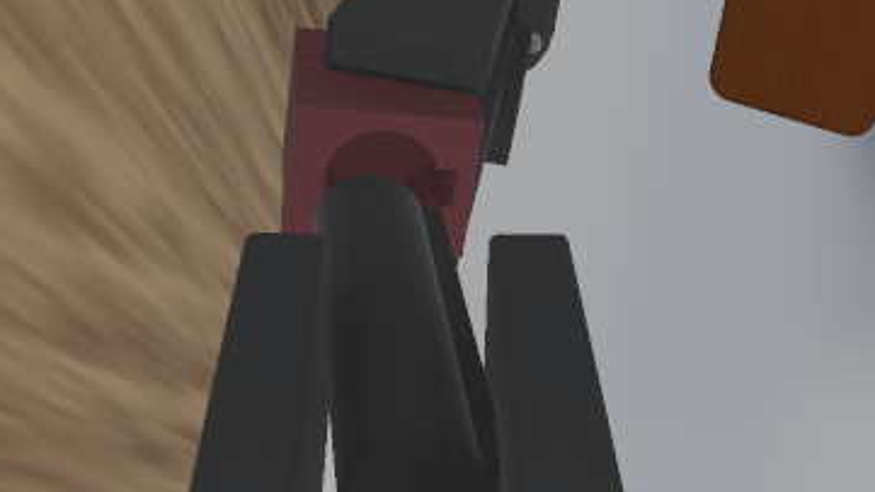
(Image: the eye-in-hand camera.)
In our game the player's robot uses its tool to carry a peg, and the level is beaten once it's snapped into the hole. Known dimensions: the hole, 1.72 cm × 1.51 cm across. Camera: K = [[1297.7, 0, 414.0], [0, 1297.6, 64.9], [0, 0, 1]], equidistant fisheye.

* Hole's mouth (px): [381, 184]
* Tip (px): [368, 222]
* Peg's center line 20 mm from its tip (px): [382, 312]
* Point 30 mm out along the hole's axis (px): [398, 307]
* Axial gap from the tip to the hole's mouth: 13.4 mm
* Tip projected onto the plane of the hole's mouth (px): [362, 173]
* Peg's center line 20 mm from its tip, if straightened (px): [378, 312]

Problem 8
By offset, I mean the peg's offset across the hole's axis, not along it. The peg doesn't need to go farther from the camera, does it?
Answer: Yes, it does.

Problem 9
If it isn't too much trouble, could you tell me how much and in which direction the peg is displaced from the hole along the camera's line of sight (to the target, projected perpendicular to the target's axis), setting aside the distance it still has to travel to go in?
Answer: 1.9 mm toward the camera

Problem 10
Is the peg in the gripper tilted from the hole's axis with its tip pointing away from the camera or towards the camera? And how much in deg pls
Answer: 0 degrees

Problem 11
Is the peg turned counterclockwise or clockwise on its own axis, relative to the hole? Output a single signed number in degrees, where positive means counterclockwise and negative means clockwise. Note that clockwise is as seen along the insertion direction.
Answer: 7

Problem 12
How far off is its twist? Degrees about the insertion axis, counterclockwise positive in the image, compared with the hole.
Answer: +7

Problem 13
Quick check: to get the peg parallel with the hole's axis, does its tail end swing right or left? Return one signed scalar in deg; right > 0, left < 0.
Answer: -1

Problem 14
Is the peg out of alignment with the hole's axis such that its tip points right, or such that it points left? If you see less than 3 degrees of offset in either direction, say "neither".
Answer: neither
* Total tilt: 1 degree
